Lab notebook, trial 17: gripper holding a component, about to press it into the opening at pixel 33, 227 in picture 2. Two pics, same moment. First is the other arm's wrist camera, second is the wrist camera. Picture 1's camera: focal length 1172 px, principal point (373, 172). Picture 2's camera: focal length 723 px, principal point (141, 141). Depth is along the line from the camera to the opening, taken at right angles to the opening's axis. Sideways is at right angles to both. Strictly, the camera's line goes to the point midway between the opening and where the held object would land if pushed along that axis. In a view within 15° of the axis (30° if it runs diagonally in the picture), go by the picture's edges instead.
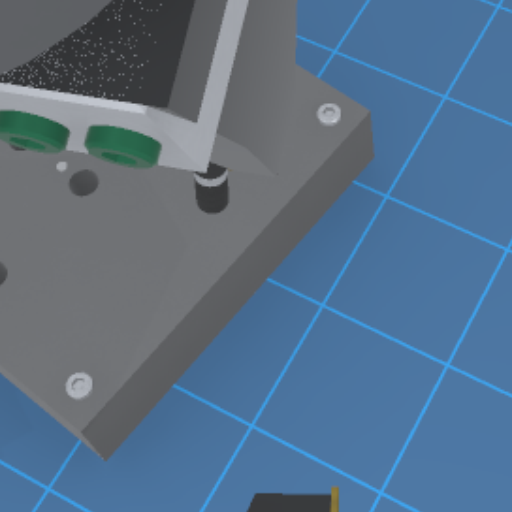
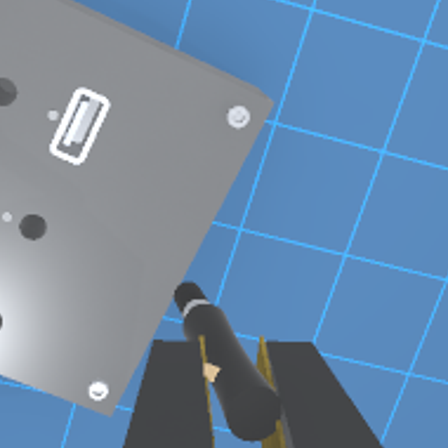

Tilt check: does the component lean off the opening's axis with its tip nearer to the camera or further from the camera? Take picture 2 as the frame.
further

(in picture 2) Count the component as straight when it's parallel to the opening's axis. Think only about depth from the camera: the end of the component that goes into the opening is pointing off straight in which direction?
Away from the camera

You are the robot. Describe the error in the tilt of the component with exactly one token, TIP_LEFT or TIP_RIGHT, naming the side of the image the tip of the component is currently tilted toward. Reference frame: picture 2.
TIP_LEFT

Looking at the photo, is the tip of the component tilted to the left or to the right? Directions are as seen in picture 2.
To the left.

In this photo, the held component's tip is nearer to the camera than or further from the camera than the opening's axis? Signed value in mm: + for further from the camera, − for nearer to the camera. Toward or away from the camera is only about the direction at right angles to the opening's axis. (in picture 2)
7

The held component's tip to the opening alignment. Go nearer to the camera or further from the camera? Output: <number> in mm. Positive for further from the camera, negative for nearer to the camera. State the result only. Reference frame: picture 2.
-7
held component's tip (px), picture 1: (212, 202)
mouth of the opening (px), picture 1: (83, 182)
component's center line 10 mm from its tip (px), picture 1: (210, 170)
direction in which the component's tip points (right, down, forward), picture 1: [-0.08, 0.54, 0.84]
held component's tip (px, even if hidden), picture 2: (186, 293)
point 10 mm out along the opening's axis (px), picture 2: (27, 246)
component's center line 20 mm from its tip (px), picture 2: (213, 340)
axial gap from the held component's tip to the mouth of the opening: 16 mm
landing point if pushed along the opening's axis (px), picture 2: (178, 257)
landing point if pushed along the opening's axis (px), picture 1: (227, 246)
